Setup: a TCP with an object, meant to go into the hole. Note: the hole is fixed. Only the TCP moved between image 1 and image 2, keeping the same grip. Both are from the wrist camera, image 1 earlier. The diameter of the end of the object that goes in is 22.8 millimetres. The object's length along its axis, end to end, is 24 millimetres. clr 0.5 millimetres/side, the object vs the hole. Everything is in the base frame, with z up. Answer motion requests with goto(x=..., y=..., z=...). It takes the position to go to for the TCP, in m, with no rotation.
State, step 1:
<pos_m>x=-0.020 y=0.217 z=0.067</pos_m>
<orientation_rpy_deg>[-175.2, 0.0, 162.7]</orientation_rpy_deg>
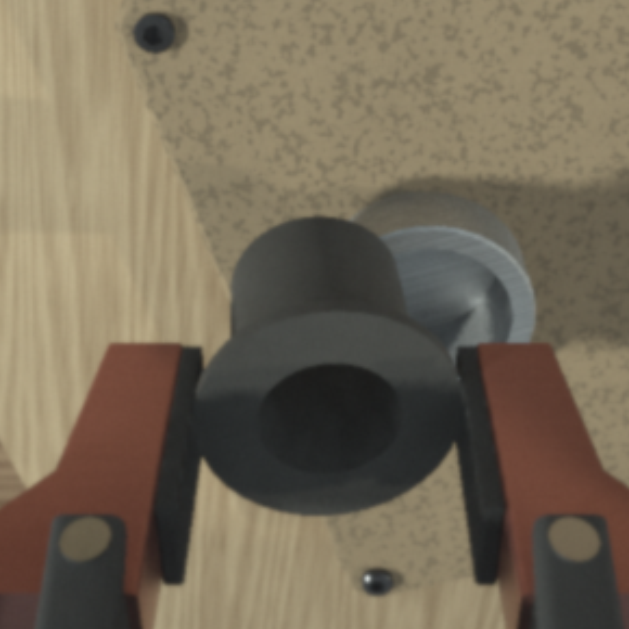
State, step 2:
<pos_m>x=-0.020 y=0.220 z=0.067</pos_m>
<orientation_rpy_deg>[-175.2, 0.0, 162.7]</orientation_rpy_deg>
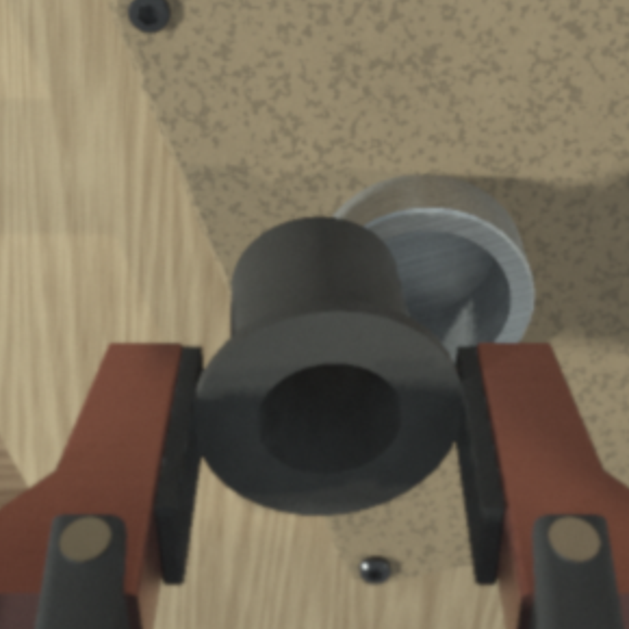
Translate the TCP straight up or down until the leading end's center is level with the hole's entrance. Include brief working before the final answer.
Now at x=-0.020 y=0.220 z=0.067
Move by x=0.000 y=0.000 z=-0.002
x: -0.020 + 0.000 = -0.020
y: 0.220 + 0.000 = 0.220
z: 0.067 - 0.002 = 0.065
So: goto(x=-0.020, y=0.220, z=0.065)
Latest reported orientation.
[-175.2, 0.0, 162.7]
